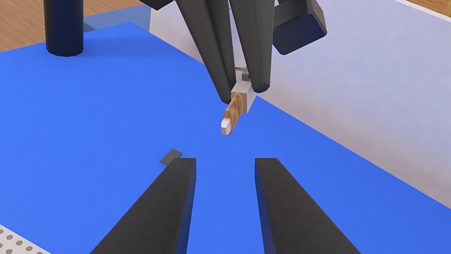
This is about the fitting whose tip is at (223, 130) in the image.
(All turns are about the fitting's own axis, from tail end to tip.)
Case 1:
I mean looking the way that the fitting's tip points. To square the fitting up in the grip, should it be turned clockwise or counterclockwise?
Clockwise
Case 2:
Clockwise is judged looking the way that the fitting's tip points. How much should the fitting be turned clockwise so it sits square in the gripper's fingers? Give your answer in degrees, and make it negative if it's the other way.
29
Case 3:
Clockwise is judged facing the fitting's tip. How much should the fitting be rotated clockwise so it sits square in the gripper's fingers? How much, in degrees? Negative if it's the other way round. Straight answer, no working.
-29
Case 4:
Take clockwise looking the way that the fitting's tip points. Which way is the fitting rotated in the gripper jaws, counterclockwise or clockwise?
Counterclockwise
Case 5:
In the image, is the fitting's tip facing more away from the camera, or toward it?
Toward
